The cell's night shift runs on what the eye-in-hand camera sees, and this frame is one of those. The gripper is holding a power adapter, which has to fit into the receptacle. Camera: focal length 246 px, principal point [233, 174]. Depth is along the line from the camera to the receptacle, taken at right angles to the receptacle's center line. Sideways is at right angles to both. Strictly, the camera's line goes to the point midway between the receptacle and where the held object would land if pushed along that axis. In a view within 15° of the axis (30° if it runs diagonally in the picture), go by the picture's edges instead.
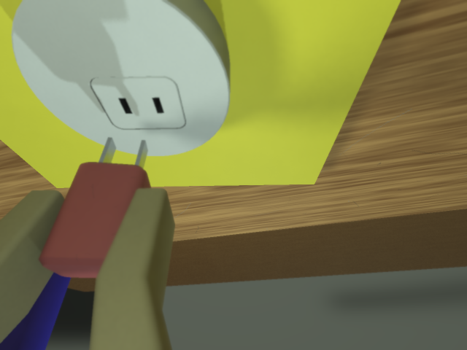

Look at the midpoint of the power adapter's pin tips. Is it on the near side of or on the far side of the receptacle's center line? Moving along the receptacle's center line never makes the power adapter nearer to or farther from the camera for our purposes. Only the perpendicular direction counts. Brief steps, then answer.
Leading end at [128, 143], receptacle at [141, 105]
Gap along the axis ≈ 8.9 mm
Pushed straight in, it lands at [133, 127]
Its miss has a component of 23.1 px to the far side
Scale that way ≈ 1.72 px/mm
Offset = 23.1 / 1.72 = 13.4 mm
Final answer: Far side
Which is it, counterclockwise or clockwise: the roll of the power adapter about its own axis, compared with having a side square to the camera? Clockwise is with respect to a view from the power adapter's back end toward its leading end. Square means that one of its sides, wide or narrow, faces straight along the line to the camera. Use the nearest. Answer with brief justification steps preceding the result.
Across its leading end, its midline runs from [110, 141] to [146, 144]
Square to the camera, that would run from [110, 137] to [146, 148]
So it's rolled about 22° counterclockwise
Final answer: Counterclockwise
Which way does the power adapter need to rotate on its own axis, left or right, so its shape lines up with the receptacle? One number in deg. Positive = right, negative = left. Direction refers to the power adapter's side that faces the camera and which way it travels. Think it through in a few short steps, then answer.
Across its leading end, its midline runs from [110, 141] to [146, 144]
Matched to the receptacle, that would run from [111, 143] to [146, 143]
So it's rolled about 8° right
Final answer: -8
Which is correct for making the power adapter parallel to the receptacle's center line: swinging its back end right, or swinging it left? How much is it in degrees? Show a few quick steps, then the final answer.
Leading end at [128, 143]
30 mm back along its center line: [107, 210]
If it were straight, that would be at [107, 210]
The difference has a component of 0.0 px left
At about 3.28 px/mm, that's 0.0 / 3.28 = 0.0 mm
Its back end leans asin(0.0 / 30) = 0° that way
Final answer: 0°
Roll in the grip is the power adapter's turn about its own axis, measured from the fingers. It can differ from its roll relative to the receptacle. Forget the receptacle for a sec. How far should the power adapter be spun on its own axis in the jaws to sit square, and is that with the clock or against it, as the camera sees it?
8 degrees against the clock
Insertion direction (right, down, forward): [-0.01, -0.82, 0.57]
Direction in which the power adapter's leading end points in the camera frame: [-0.01, -0.82, 0.57]
